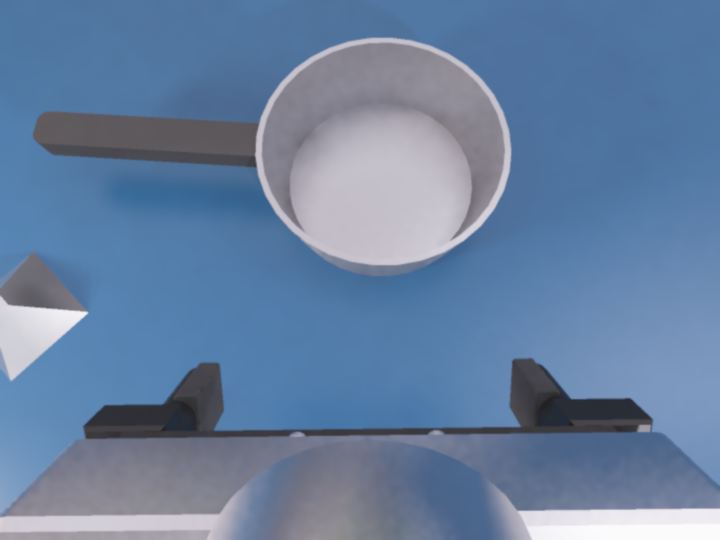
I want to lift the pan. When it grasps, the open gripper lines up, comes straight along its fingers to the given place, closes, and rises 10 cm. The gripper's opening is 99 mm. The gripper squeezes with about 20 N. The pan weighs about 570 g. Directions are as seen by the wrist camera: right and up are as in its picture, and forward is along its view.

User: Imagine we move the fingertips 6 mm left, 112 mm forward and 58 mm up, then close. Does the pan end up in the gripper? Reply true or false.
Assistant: false

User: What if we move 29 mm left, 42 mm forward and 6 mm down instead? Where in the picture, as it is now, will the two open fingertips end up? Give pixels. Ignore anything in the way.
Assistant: (180, 378) and (411, 375)

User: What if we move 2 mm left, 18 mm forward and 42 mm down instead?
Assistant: (231, 485) and (491, 482)

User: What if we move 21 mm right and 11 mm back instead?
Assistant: (278, 395) and (587, 391)

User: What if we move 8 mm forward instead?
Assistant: (228, 381) and (503, 378)
